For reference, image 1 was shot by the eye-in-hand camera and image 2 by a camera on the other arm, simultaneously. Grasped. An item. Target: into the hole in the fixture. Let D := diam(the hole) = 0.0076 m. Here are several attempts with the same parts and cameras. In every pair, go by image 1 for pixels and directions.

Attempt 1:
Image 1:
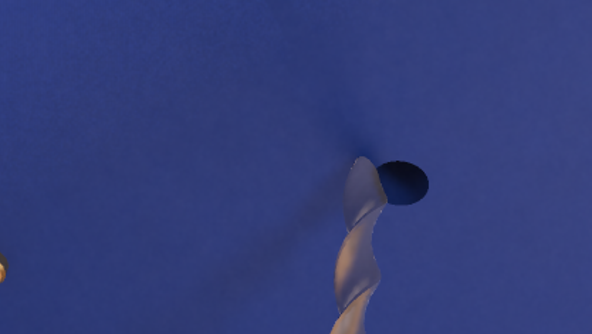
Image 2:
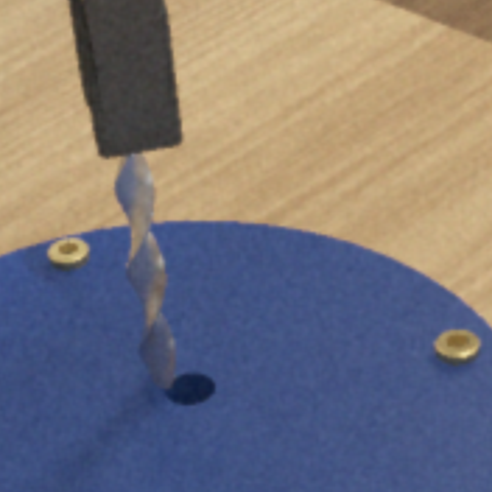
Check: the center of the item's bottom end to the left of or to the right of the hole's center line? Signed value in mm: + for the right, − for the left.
-4
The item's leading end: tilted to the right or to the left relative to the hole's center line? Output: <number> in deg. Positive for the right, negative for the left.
0
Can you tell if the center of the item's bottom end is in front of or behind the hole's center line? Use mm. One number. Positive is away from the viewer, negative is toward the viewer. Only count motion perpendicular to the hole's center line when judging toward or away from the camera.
-2

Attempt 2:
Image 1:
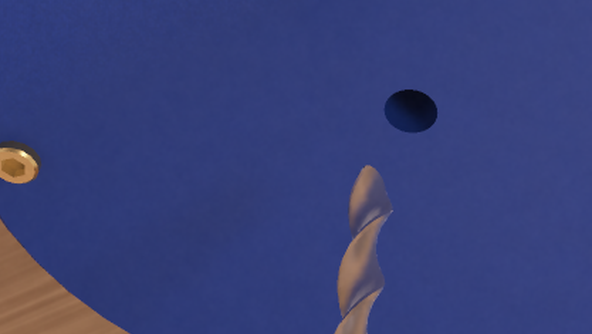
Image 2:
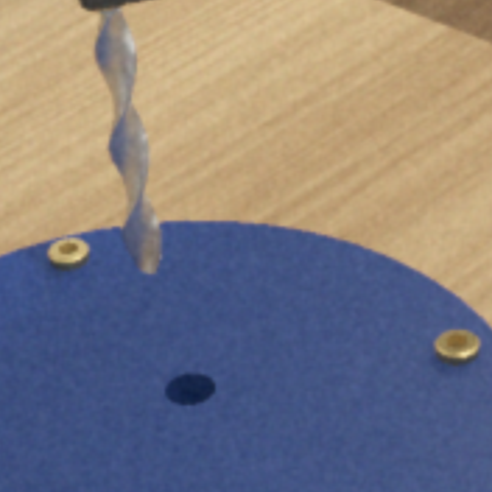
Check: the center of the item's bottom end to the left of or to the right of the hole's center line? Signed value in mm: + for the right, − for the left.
-4
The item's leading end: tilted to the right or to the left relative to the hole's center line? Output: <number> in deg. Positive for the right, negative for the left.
0
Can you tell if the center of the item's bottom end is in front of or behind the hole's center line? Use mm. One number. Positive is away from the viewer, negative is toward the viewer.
-3

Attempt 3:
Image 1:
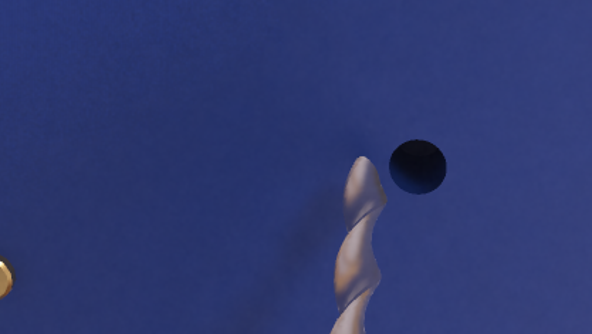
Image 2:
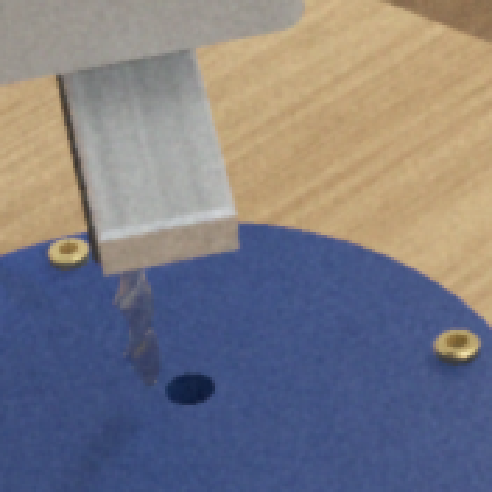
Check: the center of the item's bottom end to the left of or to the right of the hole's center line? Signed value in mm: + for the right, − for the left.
-6
